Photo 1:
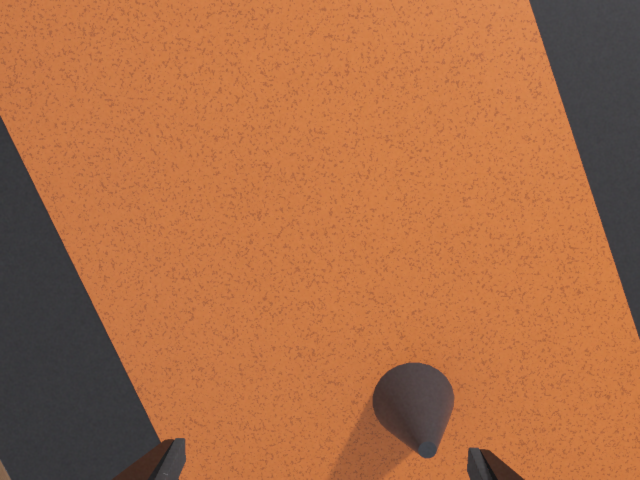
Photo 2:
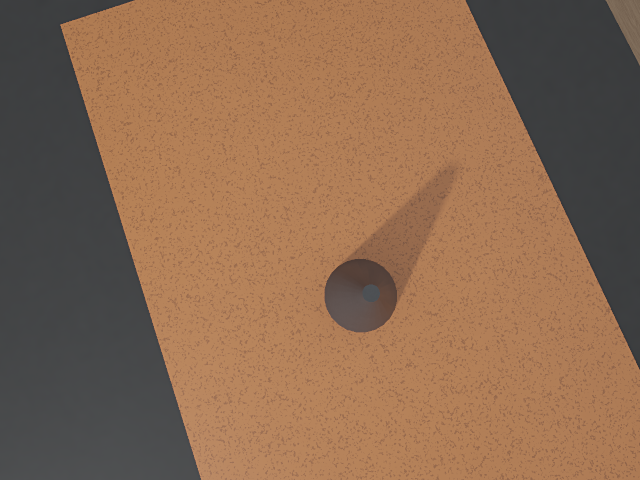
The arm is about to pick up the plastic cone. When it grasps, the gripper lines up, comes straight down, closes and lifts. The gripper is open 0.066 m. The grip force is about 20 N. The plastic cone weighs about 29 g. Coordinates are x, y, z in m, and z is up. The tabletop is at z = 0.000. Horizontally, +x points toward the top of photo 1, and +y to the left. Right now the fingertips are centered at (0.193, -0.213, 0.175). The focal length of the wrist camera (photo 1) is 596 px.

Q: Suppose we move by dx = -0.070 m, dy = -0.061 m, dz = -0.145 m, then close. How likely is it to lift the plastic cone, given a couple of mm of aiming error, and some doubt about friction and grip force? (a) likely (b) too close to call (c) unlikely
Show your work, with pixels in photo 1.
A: Open fingertips: (386, 424) and (520, 428)
Their height above the table: 0.030 m
Way in: clear.
The fingers overlap it by 0.020 m from their tips.
Width at the pads: 0.021 m
Once gripped, the pads press on it about 20° from head-on.
Weight: about 29 g
Center of mass: (417, 414), 0.001 m horizontally from the middle of where it's gripped
The pads can hold that.
Answer: a

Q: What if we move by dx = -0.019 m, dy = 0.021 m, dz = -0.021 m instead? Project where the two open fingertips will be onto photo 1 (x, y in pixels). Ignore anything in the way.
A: (132, 469) and (371, 477)

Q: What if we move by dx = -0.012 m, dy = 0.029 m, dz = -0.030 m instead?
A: (111, 430) and (339, 437)

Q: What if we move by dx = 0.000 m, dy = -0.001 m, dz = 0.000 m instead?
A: (188, 449) and (469, 458)
